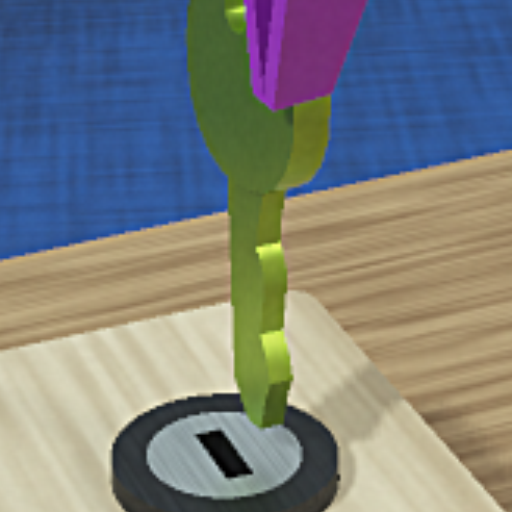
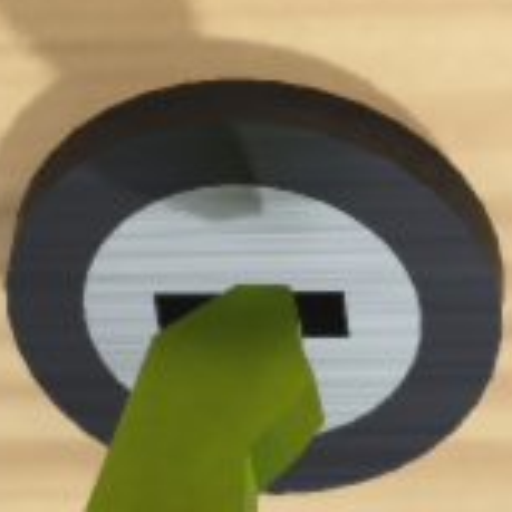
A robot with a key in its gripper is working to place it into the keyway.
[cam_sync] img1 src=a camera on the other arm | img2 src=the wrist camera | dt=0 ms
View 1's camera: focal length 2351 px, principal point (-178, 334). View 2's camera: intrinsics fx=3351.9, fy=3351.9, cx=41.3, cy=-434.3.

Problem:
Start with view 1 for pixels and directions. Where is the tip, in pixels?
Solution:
(265, 422)

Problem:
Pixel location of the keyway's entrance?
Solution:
(223, 454)

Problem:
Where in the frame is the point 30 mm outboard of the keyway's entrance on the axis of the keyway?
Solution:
(217, 137)

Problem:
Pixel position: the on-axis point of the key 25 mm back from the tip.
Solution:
(257, 138)

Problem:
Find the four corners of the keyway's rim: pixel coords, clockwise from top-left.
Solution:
(194, 434), (221, 429), (254, 473), (226, 480)

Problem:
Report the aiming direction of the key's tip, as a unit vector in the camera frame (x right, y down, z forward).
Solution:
[0.10, 0.93, 0.36]

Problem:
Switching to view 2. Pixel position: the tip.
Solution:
(268, 306)

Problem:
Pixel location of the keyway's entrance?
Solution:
(251, 314)

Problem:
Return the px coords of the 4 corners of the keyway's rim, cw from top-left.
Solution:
(152, 291), (344, 289), (349, 337), (160, 339)

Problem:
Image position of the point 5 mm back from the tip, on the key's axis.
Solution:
(236, 397)

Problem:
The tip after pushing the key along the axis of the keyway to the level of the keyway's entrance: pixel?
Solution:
(275, 249)

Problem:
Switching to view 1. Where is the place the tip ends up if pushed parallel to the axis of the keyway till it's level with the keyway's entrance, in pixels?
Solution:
(266, 453)

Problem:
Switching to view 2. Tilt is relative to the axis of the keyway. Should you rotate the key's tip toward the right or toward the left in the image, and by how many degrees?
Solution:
Toward the left, 9°

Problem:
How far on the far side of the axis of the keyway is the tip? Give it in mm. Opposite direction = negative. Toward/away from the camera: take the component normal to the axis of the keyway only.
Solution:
-3.5

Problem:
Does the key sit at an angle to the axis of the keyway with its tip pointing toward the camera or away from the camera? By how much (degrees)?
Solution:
away, 1°

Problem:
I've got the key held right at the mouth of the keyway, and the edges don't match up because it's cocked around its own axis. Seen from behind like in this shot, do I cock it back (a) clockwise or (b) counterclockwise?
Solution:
a

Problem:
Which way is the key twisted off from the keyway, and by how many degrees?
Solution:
Counterclockwise, 5°

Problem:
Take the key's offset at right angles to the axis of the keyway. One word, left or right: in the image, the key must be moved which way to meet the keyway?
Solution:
left

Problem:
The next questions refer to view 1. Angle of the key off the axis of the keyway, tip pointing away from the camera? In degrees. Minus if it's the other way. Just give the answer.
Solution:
-9
